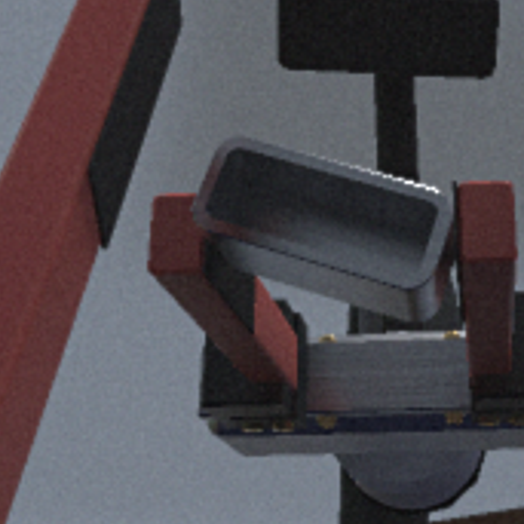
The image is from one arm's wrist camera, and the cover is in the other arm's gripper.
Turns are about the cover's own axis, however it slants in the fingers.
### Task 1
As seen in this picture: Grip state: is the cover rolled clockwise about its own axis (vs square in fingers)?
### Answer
Yes
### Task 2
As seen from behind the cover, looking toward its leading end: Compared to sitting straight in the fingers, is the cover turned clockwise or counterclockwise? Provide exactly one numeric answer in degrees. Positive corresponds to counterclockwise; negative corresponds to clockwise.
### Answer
+19
